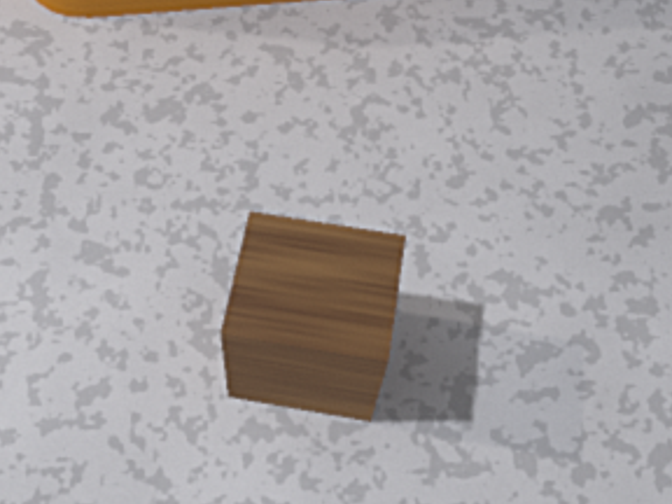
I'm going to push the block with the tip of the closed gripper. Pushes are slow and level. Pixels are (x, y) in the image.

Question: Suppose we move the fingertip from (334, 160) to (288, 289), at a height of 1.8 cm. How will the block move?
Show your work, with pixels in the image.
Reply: In the image, it goes mostly down.
The center of mass is at (312, 320).
The push's line passes left of the center of mass.
Pushing down, left of the center of mass, turns it counterclockwise.
Answer: It slides, and turns counterclockwise by about 20° (seen from above).
